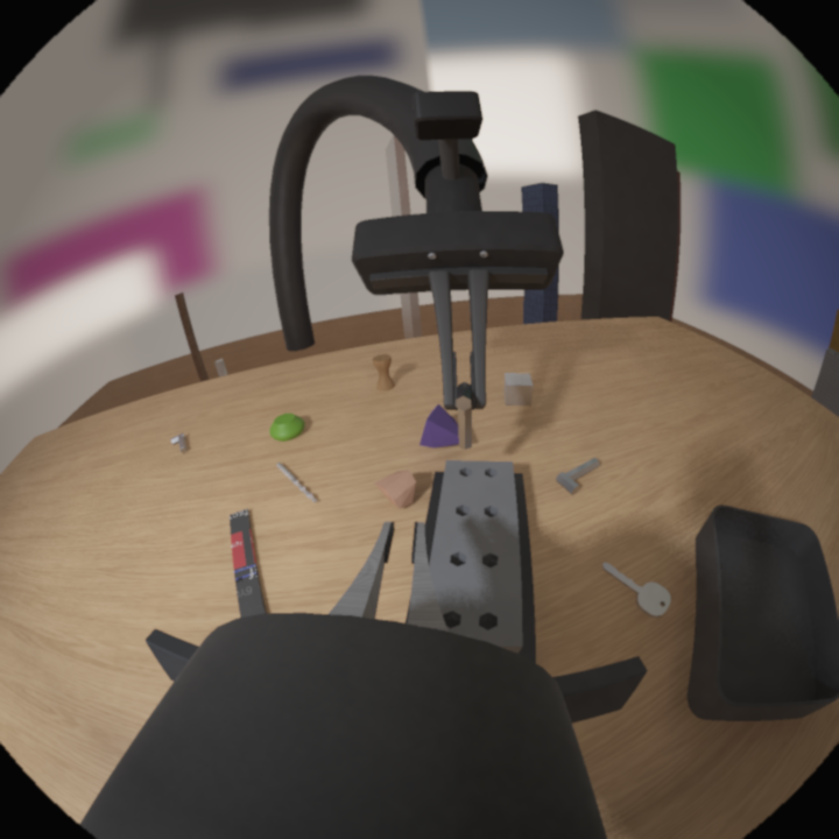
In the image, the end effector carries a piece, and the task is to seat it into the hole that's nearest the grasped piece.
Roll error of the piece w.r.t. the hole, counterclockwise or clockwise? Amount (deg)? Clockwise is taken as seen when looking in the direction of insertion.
Can't tell exactly from this view: probably between 26 degrees clockwise and 5 degrees counterclockwise. A closer look or another angle would help.
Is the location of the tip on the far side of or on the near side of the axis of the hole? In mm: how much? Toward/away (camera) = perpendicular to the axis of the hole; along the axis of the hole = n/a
1 mm to the near side
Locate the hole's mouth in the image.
(465, 472)
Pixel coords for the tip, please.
(465, 445)
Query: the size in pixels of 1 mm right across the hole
1.4
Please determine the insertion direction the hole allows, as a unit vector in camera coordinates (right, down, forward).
[0.08, 0.85, 0.52]
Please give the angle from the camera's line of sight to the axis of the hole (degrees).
49
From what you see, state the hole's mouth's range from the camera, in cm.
23.9 cm
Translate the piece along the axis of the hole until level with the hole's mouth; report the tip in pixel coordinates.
(465, 472)
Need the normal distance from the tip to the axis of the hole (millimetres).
1
